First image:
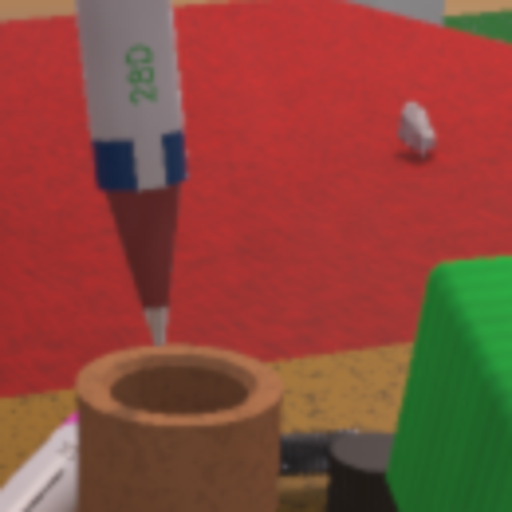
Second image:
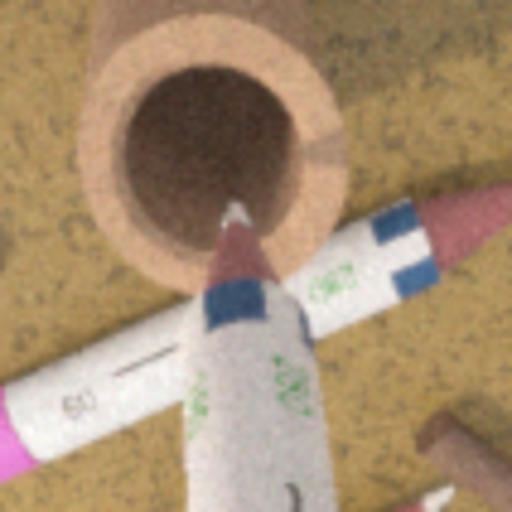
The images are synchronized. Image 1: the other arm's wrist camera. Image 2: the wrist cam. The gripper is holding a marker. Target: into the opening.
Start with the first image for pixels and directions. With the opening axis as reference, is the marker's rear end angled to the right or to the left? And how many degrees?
Left, 7°
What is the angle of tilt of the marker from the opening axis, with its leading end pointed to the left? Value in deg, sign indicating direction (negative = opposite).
-7
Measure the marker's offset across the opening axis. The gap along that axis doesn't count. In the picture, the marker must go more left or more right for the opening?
More right
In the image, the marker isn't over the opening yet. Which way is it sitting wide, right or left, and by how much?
Left, 3.2 mm
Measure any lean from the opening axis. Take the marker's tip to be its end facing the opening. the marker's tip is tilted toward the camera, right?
yes
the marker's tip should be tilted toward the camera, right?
no
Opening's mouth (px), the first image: (179, 383)
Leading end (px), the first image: (159, 345)
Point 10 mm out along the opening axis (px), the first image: (180, 324)
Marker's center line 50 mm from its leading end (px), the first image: (124, 19)
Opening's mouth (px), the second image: (215, 167)
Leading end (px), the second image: (234, 207)
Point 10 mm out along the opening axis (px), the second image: (218, 197)
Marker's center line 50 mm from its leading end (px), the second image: (260, 485)
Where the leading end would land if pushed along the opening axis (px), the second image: (232, 188)
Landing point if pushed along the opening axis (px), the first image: (158, 382)
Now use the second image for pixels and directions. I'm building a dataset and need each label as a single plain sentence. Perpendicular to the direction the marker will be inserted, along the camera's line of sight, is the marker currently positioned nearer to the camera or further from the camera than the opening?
It is positioned further from the camera.
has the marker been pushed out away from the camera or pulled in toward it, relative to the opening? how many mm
pushed out away from the camera, 2.6 mm
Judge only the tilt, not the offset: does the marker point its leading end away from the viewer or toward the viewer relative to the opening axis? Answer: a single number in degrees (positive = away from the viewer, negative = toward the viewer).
-9
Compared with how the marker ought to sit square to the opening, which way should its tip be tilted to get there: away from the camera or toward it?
Away from the camera
